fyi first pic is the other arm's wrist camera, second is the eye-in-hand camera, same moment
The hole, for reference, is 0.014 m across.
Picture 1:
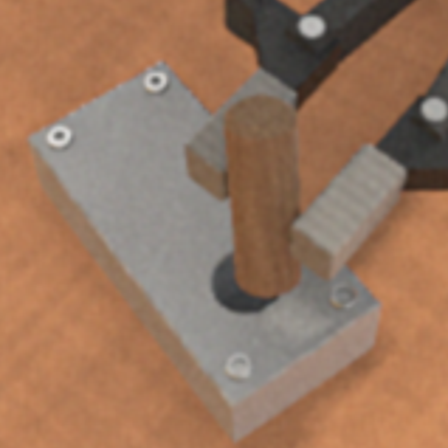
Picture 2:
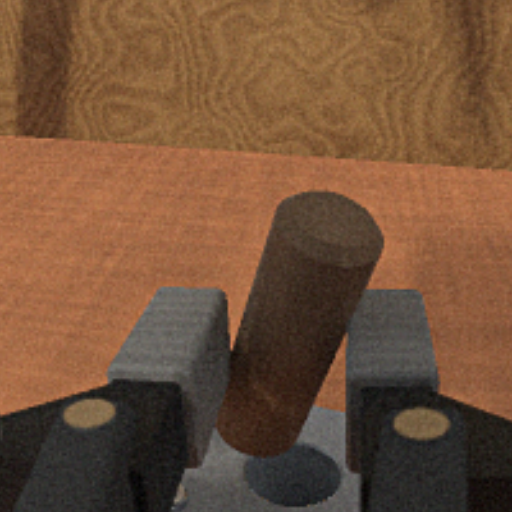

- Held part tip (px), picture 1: [269, 279]
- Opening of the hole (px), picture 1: [246, 280]
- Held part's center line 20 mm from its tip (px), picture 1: [264, 196]
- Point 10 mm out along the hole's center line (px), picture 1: [246, 256]
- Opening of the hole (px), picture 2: [293, 472]
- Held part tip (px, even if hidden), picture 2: [254, 426]
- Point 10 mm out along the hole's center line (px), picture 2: [295, 419]
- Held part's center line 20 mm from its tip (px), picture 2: [290, 332]
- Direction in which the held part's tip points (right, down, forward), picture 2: [-0.31, 0.80, 0.51]
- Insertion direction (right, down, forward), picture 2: [-0.08, 0.94, 0.32]
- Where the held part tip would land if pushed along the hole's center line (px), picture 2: [254, 467]
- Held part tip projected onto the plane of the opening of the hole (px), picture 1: [268, 298]

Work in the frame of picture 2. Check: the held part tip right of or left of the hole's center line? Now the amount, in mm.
5.7 mm left

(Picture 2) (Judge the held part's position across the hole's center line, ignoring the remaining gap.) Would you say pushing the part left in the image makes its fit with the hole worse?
Yes

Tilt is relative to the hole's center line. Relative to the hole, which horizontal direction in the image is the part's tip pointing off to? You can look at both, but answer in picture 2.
Left

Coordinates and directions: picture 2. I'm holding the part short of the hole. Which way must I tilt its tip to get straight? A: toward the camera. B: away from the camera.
A

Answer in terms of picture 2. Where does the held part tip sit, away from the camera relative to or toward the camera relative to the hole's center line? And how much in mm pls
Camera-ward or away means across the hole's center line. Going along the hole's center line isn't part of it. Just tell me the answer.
0.7 mm away

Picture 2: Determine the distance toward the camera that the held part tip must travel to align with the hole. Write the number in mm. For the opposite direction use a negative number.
0.7
